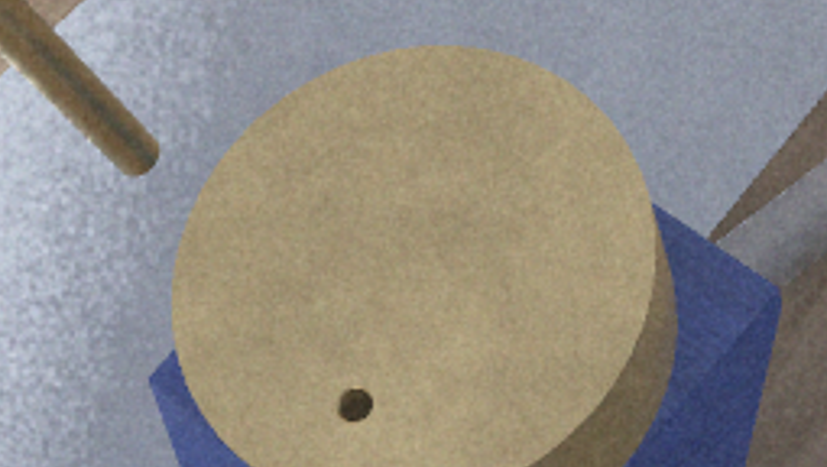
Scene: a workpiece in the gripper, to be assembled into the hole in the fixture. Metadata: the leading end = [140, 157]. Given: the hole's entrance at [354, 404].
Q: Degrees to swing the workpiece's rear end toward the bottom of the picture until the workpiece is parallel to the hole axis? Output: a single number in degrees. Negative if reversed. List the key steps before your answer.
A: Leading end at [140, 157]
30 mm back along its center line: [16, 30]
If it were straight, that would be at [18, 18]
The difference has a component of 11.6 px toward the bottom of the picture
At about 8.72 px/mm, that's 11.6 / 8.72 = 1.3 mm
Its rear end leans asin(1.3 / 30) = 2° that way, so its leading end points toward the top of the picture
Final answer: -2
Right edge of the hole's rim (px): [371, 402]
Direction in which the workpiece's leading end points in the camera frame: [0.28, 0.25, 0.93]
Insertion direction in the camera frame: [0.28, 0.29, 0.92]
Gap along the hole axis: 88.9 mm
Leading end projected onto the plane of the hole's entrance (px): [358, 406]
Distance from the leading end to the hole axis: 0.8 mm
